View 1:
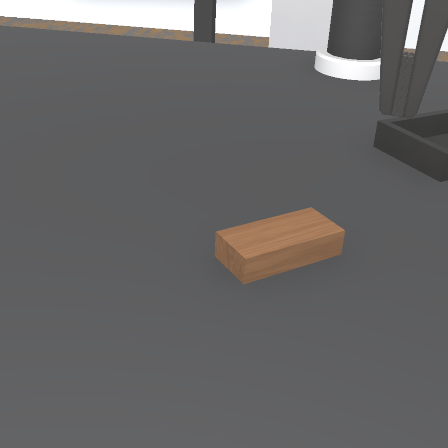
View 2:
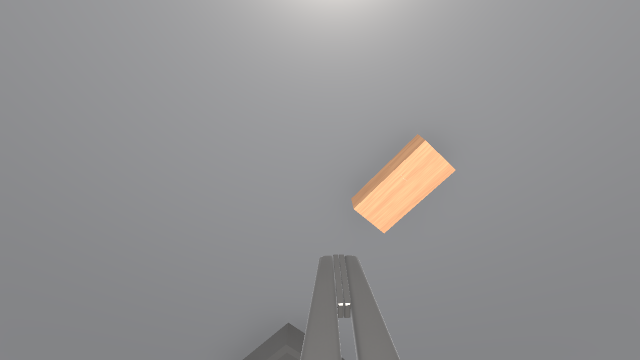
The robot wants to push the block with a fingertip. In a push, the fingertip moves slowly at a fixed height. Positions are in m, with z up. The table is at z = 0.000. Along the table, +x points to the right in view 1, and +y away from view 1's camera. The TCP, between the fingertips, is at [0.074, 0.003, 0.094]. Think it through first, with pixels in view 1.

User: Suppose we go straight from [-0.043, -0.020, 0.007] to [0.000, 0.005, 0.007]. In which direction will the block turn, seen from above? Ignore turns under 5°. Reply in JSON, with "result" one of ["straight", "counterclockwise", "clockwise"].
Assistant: Center of mass: [279, 243]
Path: [155, 280] to [236, 257]
The line of the push goes through the center of mass.
That leaves almost no lever to turn it.
Answer: {"result": "straight"}
